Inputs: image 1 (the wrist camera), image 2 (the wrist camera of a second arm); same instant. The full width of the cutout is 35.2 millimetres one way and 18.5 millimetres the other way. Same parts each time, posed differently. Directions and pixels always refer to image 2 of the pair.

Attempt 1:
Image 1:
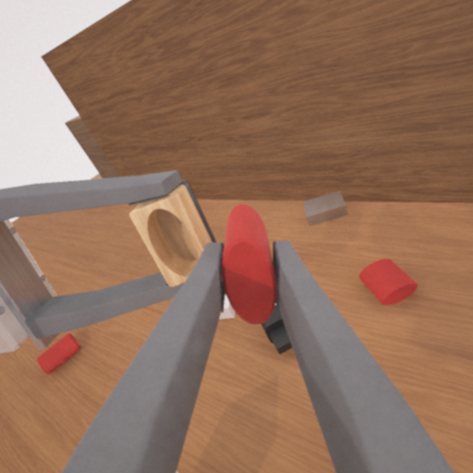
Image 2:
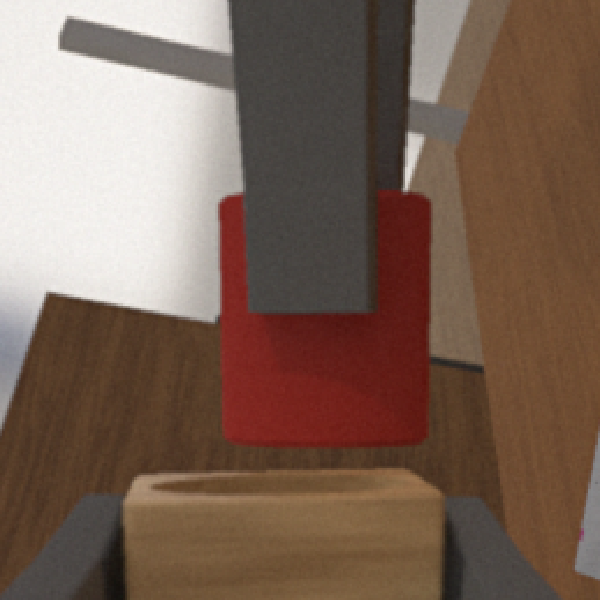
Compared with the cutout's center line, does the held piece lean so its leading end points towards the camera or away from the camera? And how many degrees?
0°

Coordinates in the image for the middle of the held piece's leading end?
(325, 443)

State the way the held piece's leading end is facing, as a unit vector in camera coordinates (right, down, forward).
[0.00, 0.99, 0.17]

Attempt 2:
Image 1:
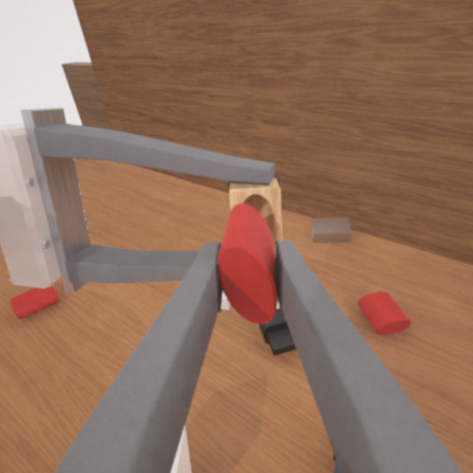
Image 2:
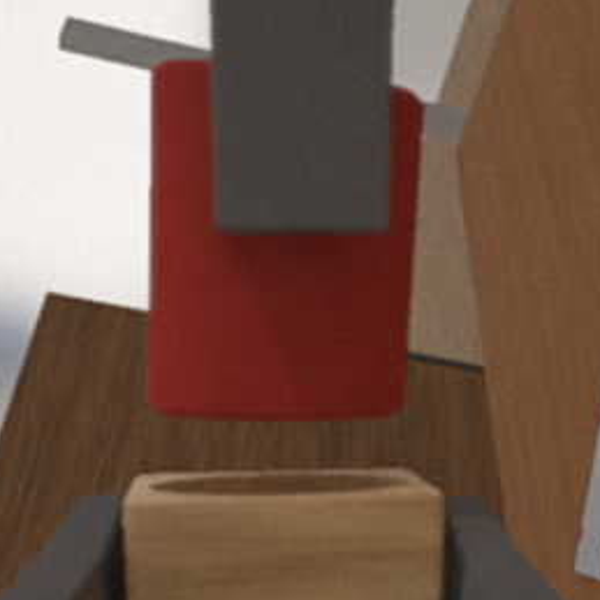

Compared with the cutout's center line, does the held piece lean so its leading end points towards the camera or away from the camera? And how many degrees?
3° away

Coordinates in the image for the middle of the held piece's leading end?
(281, 412)

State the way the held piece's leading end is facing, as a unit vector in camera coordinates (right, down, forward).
[-0.05, 0.97, 0.22]

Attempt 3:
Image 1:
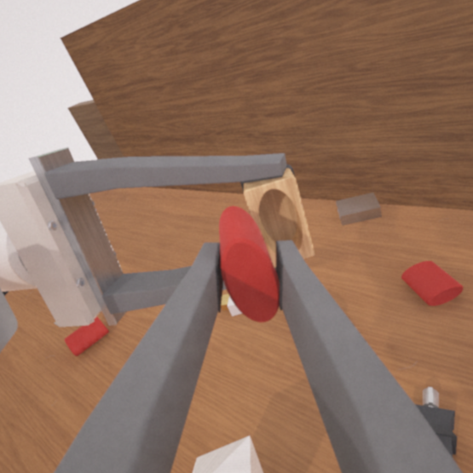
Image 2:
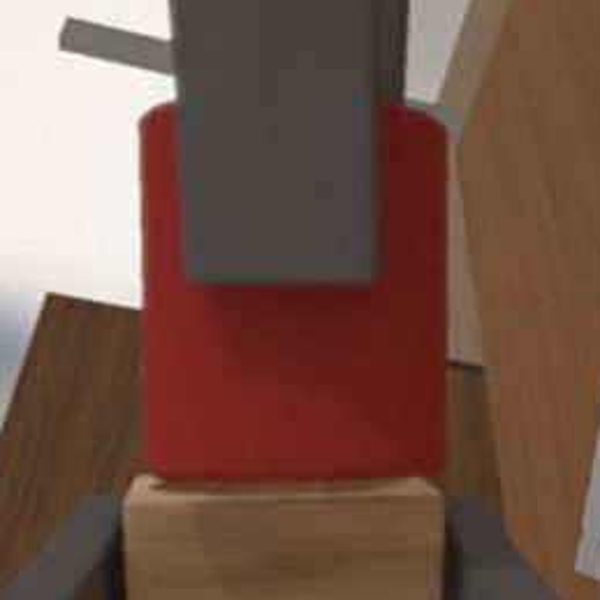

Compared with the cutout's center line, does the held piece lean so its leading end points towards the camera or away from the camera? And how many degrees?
5° towards

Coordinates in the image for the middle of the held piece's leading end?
(299, 477)

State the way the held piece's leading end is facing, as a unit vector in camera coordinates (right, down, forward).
[0.01, 1.00, 0.08]
